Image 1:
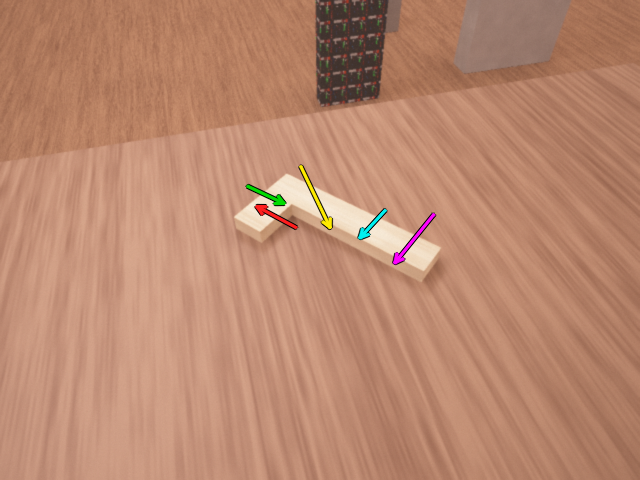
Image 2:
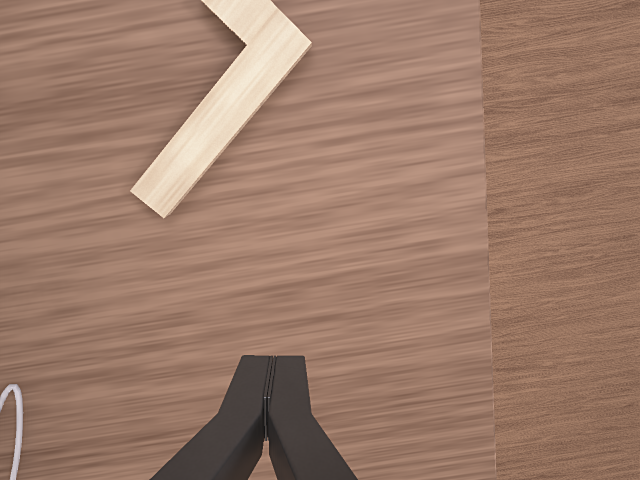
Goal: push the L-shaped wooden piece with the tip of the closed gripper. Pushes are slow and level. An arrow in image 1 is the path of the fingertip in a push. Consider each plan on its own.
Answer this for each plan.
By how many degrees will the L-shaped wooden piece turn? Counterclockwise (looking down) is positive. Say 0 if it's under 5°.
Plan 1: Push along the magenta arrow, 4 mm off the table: -20
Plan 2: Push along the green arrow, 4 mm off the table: 0
